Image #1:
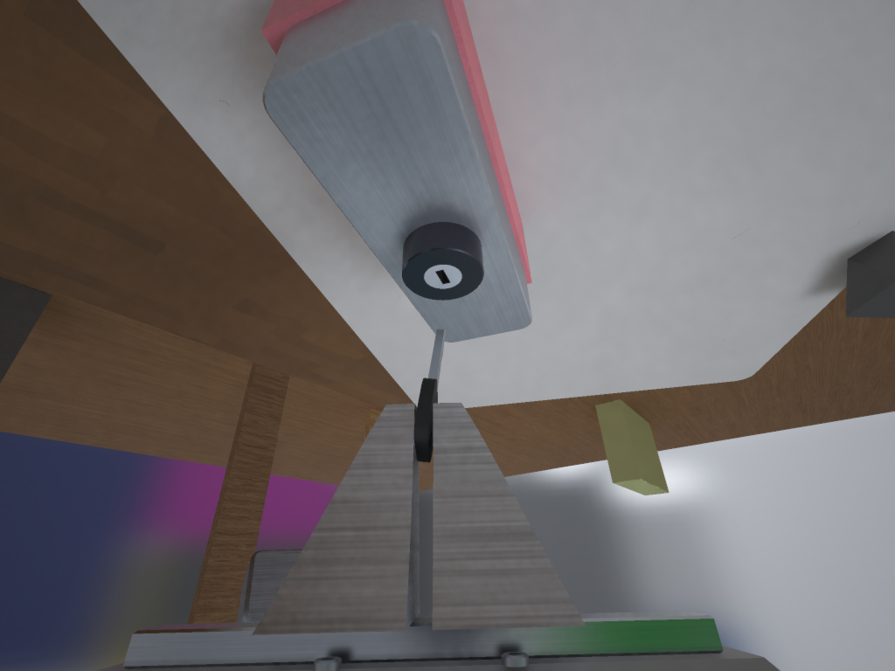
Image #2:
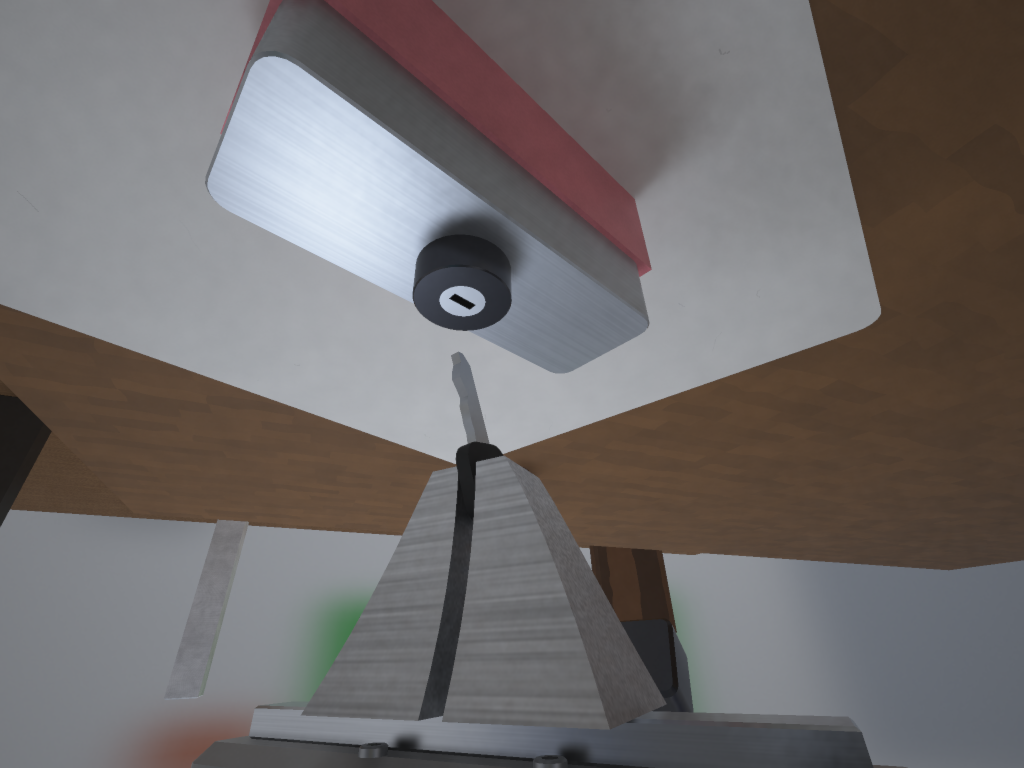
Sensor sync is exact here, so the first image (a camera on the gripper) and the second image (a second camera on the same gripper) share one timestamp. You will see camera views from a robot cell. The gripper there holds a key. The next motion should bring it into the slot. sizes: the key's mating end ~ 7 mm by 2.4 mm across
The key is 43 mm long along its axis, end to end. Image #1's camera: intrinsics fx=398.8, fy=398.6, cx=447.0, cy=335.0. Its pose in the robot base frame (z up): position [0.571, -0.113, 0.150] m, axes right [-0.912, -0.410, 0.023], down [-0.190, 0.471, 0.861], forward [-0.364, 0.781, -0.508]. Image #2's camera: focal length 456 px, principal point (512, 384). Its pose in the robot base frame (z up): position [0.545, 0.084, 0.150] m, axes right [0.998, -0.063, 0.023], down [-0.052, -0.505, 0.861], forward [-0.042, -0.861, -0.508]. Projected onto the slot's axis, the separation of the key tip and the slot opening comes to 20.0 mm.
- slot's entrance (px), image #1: (443, 277)
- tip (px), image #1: (441, 331)
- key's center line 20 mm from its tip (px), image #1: (433, 379)
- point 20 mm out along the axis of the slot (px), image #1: (444, 326)
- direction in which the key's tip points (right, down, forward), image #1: [0.10, -0.70, 0.71]
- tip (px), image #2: (456, 354)
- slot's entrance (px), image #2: (462, 301)
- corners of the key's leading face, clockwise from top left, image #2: (450, 355), (458, 351), (462, 353), (455, 357)
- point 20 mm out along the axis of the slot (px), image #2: (460, 360)
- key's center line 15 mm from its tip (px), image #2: (469, 408)
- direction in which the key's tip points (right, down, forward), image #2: [-0.25, -0.91, 0.34]
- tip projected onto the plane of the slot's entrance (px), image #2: (459, 295)
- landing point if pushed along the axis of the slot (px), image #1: (440, 282)
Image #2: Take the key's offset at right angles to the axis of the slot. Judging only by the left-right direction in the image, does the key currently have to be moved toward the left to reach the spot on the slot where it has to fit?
No
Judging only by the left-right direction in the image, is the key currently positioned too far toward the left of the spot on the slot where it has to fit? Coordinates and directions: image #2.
Yes
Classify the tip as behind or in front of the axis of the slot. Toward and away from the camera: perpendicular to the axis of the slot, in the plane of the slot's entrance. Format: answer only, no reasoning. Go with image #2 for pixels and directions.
in front
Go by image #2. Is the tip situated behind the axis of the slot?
no
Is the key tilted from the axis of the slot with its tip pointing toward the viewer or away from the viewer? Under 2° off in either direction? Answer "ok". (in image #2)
toward
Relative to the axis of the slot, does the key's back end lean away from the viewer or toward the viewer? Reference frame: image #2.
away
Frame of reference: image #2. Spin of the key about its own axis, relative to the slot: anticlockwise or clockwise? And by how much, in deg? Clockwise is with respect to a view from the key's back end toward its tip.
19° clockwise
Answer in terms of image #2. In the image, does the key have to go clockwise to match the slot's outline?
No.
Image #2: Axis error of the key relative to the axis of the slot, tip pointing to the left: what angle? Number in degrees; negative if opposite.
15
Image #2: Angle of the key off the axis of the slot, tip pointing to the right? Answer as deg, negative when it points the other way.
-15
